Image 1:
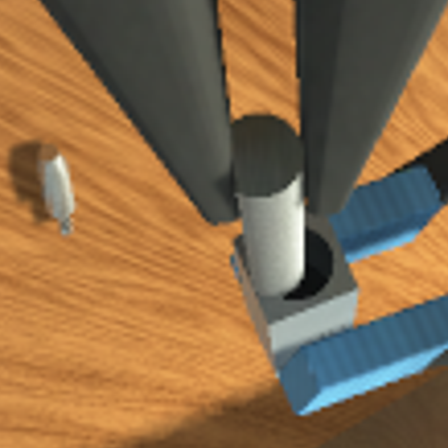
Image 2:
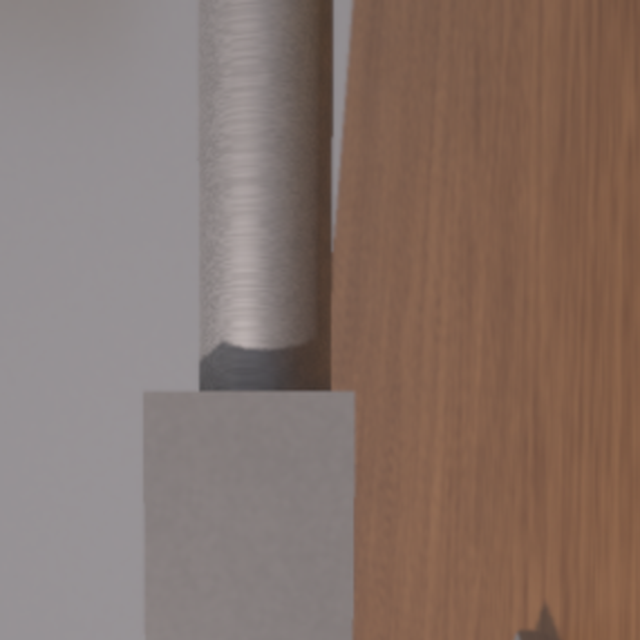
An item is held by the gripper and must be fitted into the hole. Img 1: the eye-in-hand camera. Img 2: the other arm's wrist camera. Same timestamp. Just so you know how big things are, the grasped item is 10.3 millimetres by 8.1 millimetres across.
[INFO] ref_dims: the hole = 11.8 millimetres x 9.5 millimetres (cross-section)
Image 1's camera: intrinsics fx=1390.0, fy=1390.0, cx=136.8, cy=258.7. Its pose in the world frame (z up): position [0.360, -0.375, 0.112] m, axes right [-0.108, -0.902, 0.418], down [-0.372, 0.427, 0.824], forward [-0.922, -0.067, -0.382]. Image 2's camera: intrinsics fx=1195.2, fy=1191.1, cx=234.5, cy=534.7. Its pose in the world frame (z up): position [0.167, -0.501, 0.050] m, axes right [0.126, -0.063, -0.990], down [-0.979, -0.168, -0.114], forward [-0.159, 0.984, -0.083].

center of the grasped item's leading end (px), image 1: (270, 263)
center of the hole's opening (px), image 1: (294, 263)
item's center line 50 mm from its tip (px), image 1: (259, 163)
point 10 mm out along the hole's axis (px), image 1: (294, 246)
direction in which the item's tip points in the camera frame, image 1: [0.12, 0.24, 0.96]
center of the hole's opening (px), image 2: (248, 393)
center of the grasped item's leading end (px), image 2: (265, 392)
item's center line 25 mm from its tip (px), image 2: (265, 63)
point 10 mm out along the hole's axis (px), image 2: (248, 259)
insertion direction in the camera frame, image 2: [0.00, 1.00, 0.10]
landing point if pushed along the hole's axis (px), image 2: (265, 394)
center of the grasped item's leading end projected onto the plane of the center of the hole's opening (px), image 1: (270, 263)
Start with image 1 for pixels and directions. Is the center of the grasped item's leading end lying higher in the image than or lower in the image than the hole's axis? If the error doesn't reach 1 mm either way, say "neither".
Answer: neither
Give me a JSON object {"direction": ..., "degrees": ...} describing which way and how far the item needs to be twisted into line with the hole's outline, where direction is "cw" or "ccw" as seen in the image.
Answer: {"direction": "ccw", "degrees": 18}
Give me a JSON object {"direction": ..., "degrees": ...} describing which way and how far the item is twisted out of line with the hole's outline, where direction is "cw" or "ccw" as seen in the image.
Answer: {"direction": "cw", "degrees": 18}
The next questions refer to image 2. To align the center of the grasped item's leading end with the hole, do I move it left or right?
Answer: left
